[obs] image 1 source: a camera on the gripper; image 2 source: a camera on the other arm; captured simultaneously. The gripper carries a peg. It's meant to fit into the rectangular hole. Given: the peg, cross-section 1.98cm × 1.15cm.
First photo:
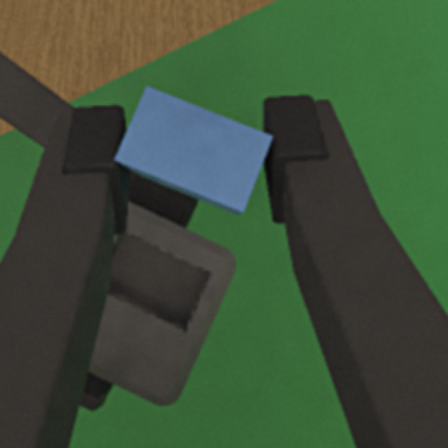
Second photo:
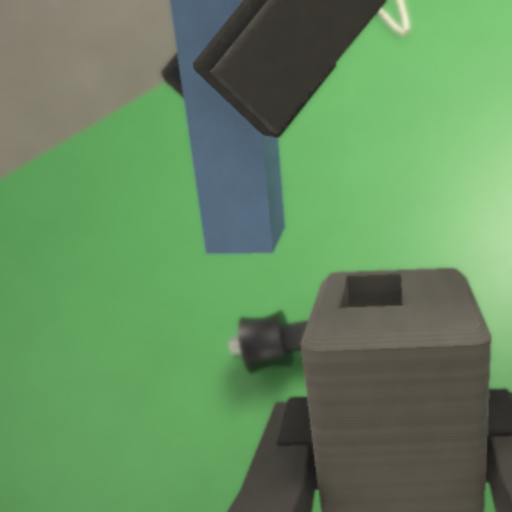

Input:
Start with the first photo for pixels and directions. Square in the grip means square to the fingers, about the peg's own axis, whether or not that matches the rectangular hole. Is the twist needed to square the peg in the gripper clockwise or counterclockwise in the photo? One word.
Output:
counterclockwise
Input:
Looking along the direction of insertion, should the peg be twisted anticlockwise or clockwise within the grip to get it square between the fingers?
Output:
anticlockwise
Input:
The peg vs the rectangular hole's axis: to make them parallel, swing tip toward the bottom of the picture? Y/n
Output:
Yes
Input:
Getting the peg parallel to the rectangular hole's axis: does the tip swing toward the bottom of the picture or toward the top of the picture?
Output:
Down
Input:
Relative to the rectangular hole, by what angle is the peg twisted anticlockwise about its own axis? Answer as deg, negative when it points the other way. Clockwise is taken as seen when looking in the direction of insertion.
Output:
3
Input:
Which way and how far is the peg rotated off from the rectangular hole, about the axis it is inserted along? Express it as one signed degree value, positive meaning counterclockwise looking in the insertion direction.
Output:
+3°
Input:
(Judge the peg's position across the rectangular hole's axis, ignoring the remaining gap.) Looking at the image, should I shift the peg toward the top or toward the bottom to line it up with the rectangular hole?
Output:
Shift it toward the bottom of the image.
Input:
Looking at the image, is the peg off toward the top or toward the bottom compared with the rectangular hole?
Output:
It's off toward the top of the image.
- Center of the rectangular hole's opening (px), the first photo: (152, 279)
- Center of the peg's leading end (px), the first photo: (201, 167)
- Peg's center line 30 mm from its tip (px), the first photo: (196, 153)
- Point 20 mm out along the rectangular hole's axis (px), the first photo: (145, 283)
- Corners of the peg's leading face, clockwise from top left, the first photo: (165, 121), (259, 158), (237, 215), (142, 176)
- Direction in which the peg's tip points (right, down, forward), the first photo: [-0.02, 0.25, 0.97]
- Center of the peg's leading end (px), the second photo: (249, 239)
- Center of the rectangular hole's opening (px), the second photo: (372, 288)
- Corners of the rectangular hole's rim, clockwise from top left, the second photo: (346, 274), (400, 272), (403, 304), (339, 307)
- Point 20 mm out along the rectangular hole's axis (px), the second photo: (366, 186)
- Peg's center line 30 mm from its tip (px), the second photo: (230, 63)
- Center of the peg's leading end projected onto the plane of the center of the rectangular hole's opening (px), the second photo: (257, 293)
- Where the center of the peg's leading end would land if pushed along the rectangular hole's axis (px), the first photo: (201, 173)
